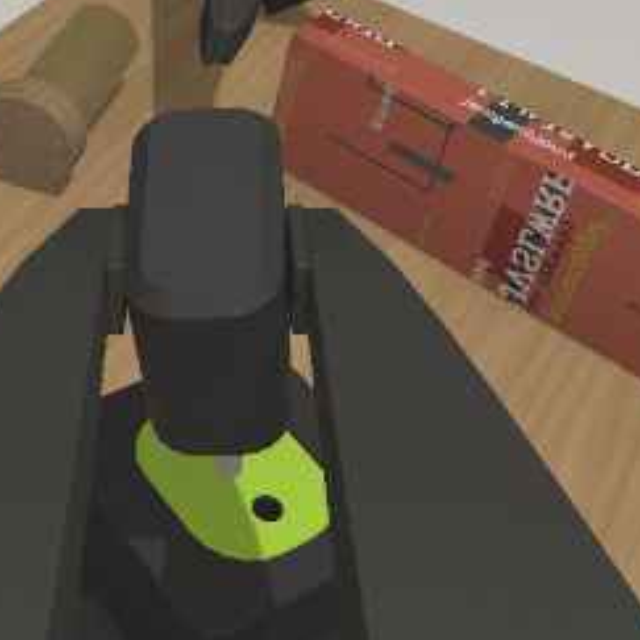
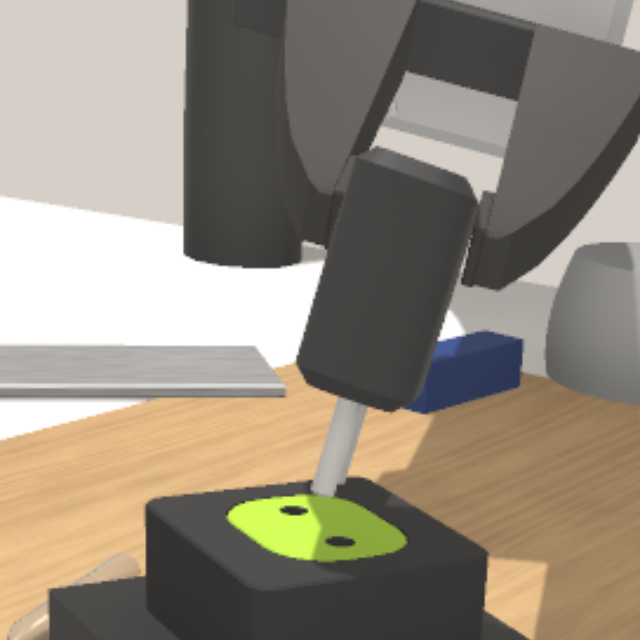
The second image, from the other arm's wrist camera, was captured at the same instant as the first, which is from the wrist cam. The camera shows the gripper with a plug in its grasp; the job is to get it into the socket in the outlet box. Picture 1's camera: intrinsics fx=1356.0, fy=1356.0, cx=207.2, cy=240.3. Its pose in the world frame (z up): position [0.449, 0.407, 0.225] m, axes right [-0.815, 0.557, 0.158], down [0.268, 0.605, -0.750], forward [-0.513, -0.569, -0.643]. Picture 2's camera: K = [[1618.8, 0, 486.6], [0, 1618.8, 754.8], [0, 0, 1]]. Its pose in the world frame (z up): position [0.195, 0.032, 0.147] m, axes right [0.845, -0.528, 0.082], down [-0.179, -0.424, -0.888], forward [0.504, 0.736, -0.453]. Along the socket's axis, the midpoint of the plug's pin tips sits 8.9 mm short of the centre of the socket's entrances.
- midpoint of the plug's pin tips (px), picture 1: (230, 420)
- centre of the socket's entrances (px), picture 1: (235, 470)
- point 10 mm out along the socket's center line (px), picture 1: (245, 433)
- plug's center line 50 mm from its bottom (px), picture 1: (208, 239)
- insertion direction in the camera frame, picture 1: [-0.16, 0.75, 0.64]
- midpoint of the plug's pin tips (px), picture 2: (327, 488)
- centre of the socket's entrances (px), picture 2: (316, 525)
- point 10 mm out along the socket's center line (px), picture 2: (318, 475)
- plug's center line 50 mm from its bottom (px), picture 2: (407, 223)
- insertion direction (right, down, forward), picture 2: [-0.08, 0.89, 0.45]
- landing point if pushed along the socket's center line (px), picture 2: (325, 532)
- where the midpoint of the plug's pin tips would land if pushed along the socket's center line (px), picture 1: (222, 453)
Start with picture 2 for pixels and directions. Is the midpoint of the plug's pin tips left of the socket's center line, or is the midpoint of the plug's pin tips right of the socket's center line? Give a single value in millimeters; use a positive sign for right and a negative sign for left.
+1.8
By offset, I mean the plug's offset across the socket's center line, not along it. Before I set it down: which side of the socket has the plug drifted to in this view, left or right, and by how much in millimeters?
Right, 1.8 millimeters
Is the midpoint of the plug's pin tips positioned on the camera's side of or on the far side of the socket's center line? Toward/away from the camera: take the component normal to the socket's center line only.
camera's side
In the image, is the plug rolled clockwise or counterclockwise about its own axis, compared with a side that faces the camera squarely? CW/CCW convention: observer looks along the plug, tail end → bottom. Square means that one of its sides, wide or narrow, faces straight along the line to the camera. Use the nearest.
clockwise
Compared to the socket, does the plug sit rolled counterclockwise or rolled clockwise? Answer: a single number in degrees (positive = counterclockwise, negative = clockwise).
-37
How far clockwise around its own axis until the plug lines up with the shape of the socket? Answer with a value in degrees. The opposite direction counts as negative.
-37
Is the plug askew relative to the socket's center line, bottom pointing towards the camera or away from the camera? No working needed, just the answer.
towards
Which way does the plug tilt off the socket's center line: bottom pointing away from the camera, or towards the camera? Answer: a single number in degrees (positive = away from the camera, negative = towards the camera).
-9
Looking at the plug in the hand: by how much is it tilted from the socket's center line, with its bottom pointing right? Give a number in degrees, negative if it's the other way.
-15
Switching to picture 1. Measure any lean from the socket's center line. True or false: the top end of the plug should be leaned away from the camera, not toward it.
True
